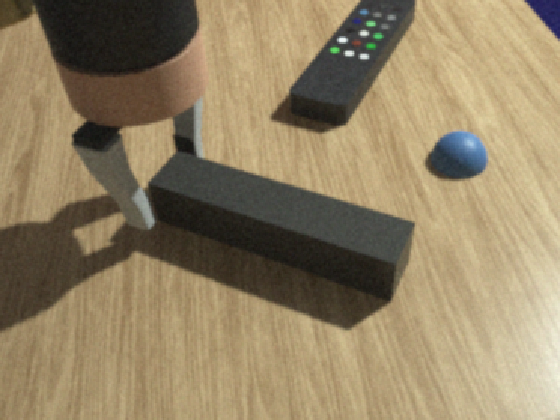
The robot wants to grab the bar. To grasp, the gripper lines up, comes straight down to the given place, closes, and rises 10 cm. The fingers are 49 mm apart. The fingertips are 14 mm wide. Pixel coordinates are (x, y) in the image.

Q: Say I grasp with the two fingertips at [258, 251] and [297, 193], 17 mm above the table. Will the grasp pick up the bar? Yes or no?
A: Yes
